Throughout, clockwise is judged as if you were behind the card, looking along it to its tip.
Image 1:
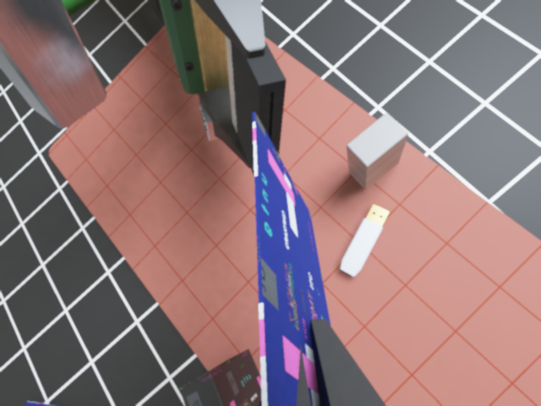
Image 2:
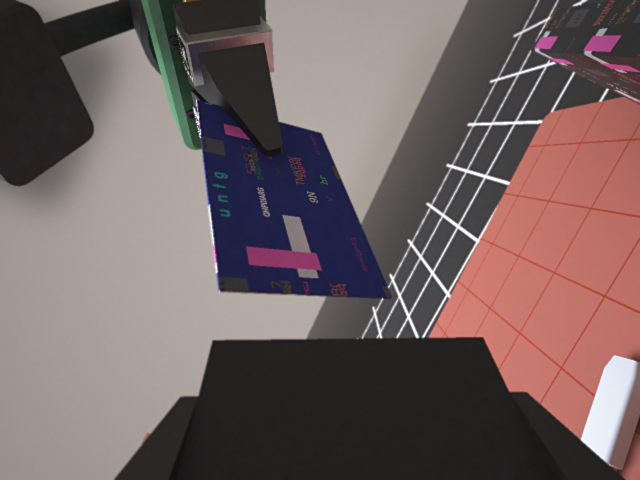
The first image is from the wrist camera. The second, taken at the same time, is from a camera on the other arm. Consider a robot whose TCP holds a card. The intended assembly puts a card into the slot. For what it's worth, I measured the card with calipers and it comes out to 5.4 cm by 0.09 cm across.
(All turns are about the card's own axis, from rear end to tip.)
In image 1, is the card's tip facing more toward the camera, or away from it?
away

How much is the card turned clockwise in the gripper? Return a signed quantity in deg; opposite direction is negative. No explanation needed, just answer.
-23

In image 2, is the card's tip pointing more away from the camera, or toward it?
toward
